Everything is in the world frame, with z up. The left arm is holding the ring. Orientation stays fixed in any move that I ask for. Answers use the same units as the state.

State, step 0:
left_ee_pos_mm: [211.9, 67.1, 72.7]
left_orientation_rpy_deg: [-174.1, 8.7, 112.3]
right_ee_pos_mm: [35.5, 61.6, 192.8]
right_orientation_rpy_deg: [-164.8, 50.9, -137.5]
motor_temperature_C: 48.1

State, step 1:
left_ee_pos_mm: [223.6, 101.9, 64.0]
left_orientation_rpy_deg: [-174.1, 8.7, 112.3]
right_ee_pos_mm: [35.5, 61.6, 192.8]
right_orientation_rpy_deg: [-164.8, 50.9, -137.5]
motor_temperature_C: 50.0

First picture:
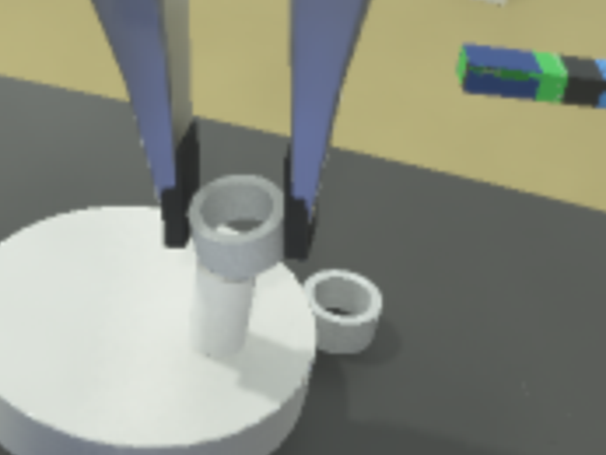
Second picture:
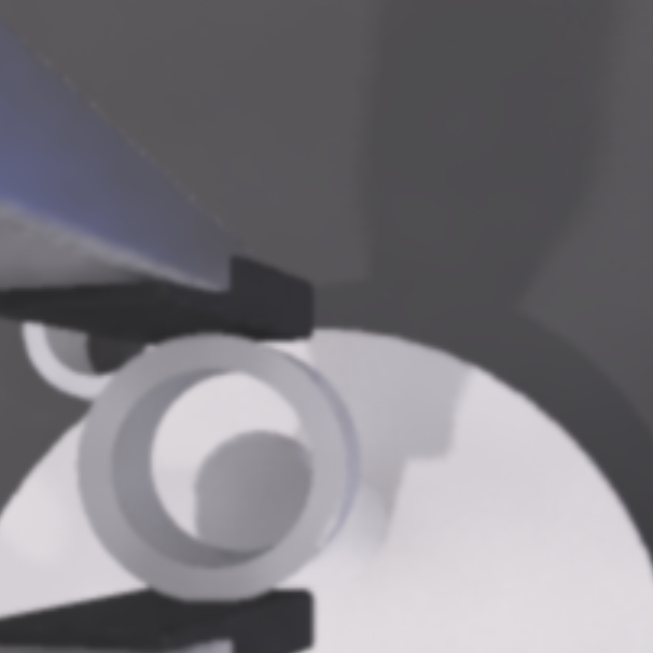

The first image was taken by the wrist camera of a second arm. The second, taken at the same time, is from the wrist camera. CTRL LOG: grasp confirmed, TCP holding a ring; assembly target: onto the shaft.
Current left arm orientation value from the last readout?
[-174.1, 8.7, 112.3]

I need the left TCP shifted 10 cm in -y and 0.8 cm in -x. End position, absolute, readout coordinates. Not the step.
[215.6, 1.9, 64.0]

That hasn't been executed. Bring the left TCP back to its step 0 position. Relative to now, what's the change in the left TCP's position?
[-11.7, -34.8, 8.7]
